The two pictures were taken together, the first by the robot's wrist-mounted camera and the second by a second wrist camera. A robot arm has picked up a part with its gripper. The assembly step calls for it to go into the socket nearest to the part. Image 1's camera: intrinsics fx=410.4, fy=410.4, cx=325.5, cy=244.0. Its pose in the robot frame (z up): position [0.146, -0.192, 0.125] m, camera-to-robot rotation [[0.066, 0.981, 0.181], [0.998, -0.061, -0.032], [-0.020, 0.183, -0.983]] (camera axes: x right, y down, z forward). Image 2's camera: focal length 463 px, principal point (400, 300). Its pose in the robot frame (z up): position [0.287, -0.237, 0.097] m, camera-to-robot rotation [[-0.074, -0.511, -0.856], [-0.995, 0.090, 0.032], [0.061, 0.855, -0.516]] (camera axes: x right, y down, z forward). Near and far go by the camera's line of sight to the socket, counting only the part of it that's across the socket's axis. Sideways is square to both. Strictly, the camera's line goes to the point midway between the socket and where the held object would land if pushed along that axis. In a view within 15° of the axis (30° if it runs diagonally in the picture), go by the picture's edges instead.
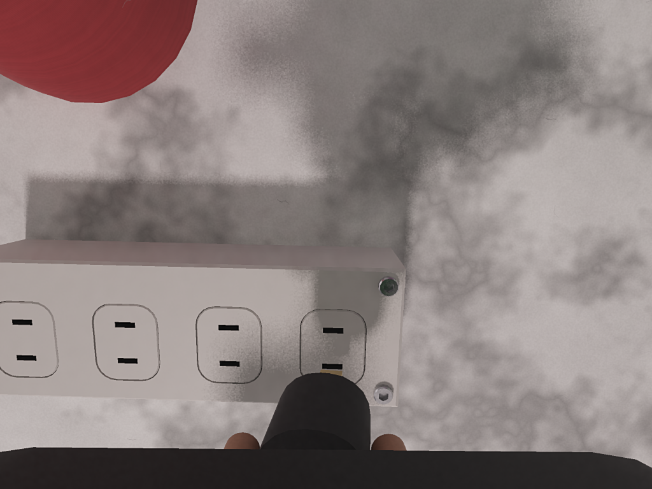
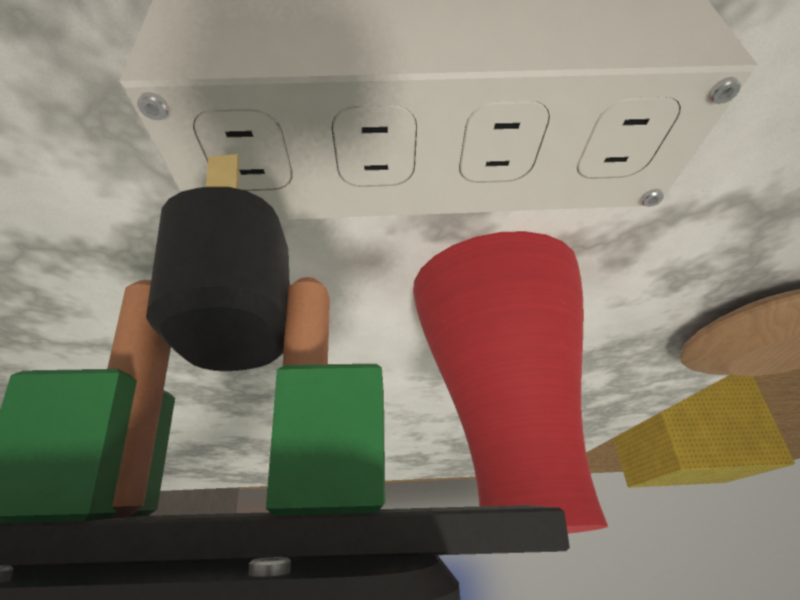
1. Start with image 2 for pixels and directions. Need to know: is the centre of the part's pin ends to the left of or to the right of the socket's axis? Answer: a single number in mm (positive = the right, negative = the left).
-2.2
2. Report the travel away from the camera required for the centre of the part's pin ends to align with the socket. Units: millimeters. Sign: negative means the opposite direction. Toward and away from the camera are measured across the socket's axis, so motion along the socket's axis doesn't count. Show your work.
Image 2: leading end at (232, 177), socket at (246, 153)
Image 1: leading end at (331, 391), socket at (332, 348)
Let g be the gap along the axis, d the offset away from image 2's camera, and s the offset to the right in image 2
s ≈ -2.2 mm
In image 2 it looks 6.1 mm out along the axis: 0.68 g + 0.73 d + 0.01 s = 6.1
In image 1 it looks 12.4 mm out along the axis: 0.42 g - 0.84 d - 0.36 s = 12.4
Solving: g = 15.5 mm, d = -6.1 mm
Answer: 6.1
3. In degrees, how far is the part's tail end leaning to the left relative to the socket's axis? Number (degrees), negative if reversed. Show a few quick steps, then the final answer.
Leading end at (232, 177)
30 mm back along its center line: (227, 283)
If it were straight, that would be at (213, 284)
The difference has a component of 13.8 px to the right
At about 5.28 px/mm, that's 13.8 / 5.28 = 2.6 mm
Its tail end leans asin(2.6 / 30) = 5° that way, so its leading end points to the left
Answer: -5
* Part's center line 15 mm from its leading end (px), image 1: (325, 422)
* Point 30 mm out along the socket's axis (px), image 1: (332, 398)
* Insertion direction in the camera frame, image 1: [0.02, -0.18, 0.98]
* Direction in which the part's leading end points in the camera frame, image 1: [0.11, -0.17, 0.98]
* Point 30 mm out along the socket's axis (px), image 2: (231, 243)
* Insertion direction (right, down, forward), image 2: [-0.06, -0.85, 0.52]
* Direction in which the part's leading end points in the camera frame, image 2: [-0.15, -0.85, 0.50]
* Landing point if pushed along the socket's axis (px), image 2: (240, 133)
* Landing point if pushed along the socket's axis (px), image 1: (331, 366)
